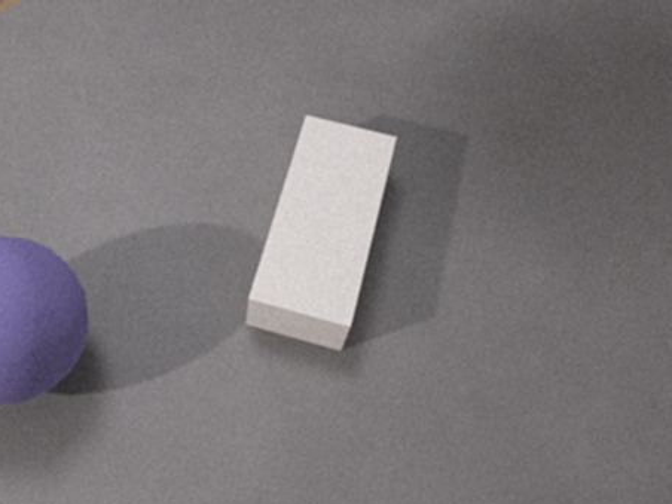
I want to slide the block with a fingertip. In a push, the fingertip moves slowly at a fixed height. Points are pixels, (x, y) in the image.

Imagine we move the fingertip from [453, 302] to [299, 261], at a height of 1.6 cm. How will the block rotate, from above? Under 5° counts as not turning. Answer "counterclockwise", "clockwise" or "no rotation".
clockwise
